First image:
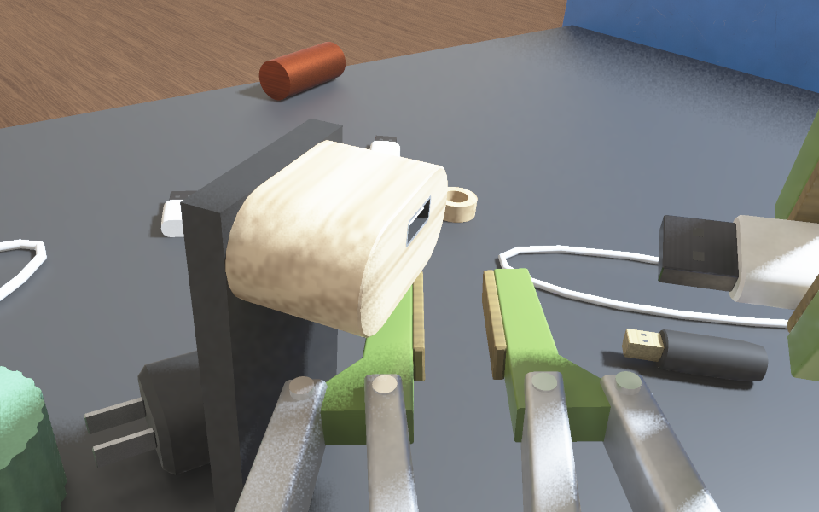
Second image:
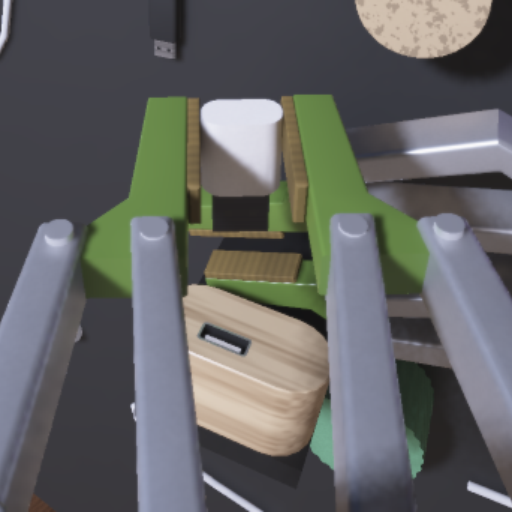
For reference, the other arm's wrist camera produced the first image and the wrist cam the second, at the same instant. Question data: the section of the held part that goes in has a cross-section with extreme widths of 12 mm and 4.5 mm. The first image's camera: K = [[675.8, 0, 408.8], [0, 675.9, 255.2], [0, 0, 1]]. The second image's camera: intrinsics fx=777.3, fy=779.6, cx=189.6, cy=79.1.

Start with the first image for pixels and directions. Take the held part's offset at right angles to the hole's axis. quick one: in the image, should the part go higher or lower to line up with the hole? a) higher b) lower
b
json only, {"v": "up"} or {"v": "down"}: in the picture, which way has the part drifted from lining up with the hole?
{"v": "up"}
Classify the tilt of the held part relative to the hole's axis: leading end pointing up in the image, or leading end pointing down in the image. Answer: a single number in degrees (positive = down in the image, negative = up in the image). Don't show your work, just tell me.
6.8
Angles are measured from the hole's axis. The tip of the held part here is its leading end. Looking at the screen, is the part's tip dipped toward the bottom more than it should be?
Yes
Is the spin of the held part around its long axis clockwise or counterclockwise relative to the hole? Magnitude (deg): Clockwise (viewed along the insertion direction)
counterclockwise, 22.4 deg
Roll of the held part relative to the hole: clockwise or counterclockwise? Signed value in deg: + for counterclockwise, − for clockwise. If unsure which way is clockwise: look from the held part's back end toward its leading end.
22.4
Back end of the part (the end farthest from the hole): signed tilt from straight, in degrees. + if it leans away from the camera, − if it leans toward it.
3.4°
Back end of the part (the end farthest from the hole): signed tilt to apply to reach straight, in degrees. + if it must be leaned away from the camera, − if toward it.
-3.4°
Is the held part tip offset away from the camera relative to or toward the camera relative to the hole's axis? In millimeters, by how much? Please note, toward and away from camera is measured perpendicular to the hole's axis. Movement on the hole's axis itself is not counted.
toward, 3.1 mm
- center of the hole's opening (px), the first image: (418, 220)
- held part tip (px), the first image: (660, 247)
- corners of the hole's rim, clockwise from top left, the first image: (430, 197), (428, 218), (406, 244), (408, 223)
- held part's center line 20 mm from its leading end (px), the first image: (784, 263)
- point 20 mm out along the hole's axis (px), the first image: (517, 245)
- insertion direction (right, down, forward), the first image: [-0.93, -0.25, 0.27]
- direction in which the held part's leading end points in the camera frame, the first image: [-0.97, -0.13, 0.22]
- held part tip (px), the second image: (239, 224)
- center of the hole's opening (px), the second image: (224, 339)
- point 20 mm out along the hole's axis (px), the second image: (235, 284)
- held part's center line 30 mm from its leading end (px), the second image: (241, 113)
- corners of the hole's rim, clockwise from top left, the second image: (205, 323), (249, 341), (243, 355), (199, 336)
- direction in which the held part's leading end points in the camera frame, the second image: [0.02, 0.83, 0.56]
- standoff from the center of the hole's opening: 44.8 mm
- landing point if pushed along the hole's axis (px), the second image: (214, 358)
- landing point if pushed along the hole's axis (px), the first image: (421, 190)
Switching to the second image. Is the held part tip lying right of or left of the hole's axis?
left
